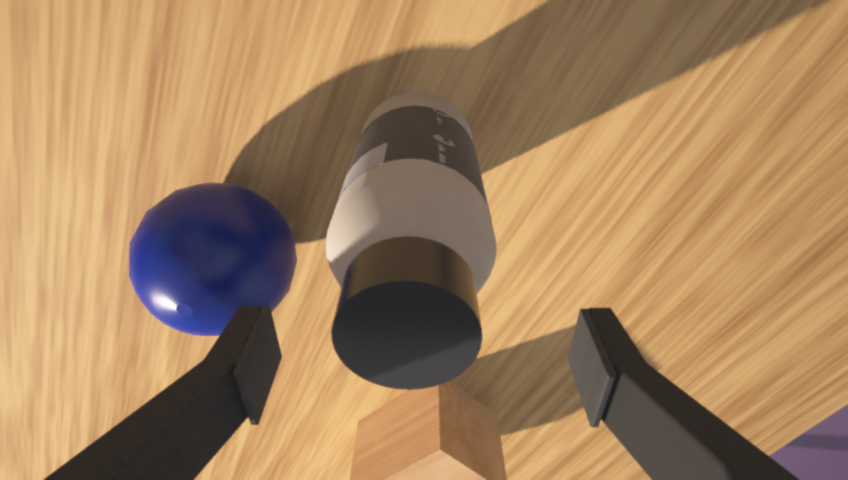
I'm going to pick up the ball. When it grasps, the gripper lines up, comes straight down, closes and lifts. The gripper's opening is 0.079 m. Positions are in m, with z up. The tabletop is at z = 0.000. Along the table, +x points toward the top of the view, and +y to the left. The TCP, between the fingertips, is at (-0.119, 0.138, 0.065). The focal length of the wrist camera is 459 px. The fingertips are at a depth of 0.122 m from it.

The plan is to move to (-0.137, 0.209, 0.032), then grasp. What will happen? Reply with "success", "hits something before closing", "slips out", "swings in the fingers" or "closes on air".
success

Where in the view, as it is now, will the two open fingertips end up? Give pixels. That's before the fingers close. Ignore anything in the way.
(109, 301) and (335, 302)

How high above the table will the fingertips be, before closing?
0.032 m
